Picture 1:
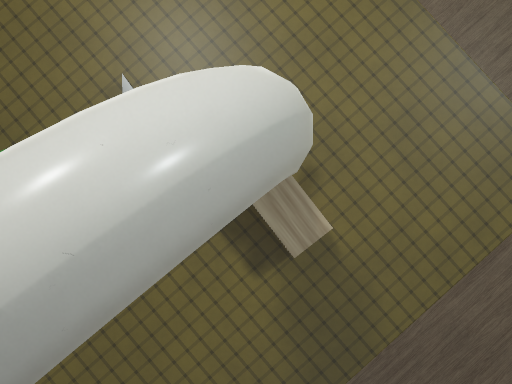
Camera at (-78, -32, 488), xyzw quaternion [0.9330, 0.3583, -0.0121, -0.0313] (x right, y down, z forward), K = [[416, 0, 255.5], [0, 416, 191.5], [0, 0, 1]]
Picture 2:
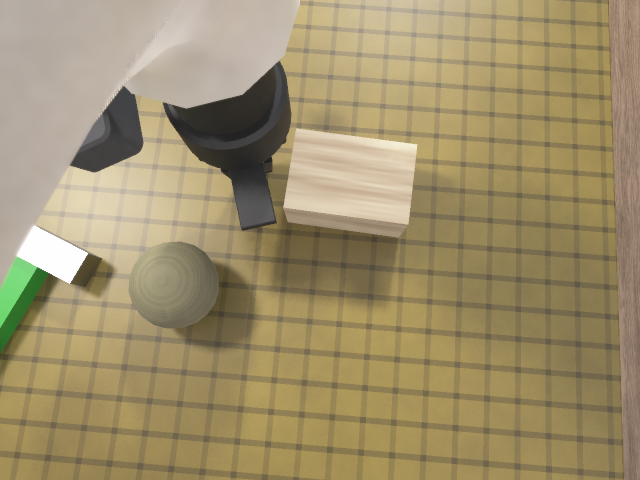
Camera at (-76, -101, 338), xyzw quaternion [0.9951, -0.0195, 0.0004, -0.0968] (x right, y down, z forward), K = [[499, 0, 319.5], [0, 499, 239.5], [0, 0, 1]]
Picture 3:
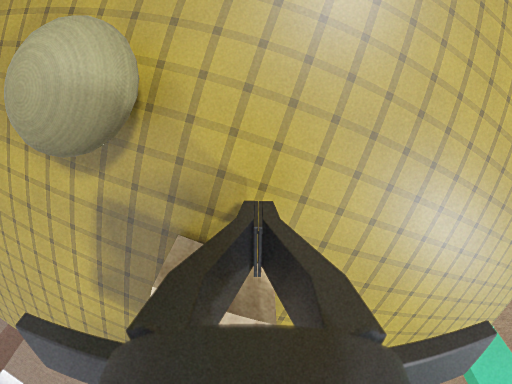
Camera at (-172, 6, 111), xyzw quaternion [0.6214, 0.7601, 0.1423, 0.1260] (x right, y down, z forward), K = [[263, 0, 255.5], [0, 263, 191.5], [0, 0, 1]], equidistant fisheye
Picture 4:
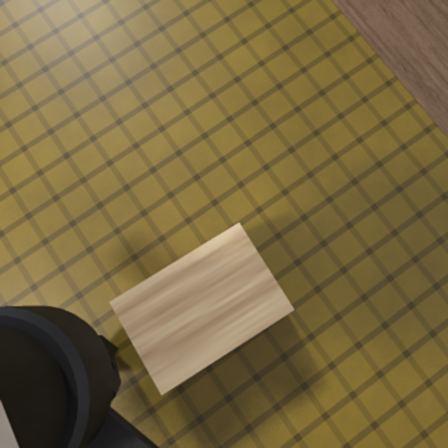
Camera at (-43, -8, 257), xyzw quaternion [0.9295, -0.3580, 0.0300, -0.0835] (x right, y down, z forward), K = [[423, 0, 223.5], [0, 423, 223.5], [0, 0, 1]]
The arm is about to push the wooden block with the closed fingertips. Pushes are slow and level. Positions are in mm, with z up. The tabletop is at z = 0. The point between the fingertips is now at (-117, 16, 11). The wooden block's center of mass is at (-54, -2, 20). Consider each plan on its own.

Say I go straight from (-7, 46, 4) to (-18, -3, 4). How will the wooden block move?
It slides, and turns clockwise by about 40° (seen from above).

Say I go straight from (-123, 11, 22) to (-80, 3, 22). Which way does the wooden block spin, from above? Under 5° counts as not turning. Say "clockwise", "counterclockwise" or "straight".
straight

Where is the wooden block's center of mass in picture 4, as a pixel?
(203, 305)
